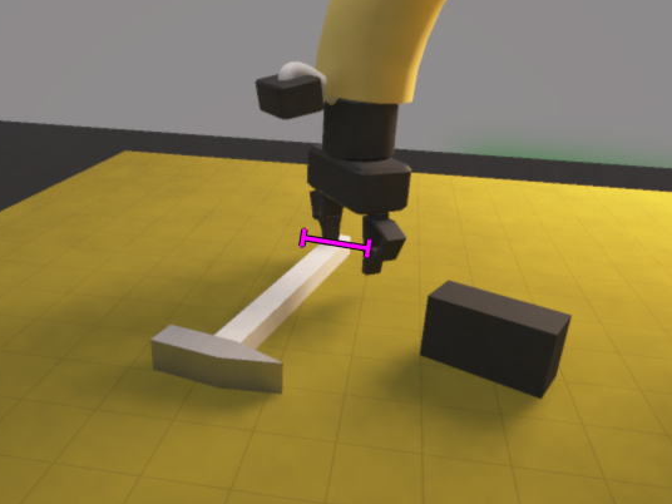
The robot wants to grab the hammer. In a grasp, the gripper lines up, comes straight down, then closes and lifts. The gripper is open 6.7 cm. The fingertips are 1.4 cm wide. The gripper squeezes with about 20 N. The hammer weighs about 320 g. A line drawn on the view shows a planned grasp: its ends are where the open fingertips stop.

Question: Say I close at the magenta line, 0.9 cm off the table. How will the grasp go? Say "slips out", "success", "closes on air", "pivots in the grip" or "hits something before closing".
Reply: pivots in the grip
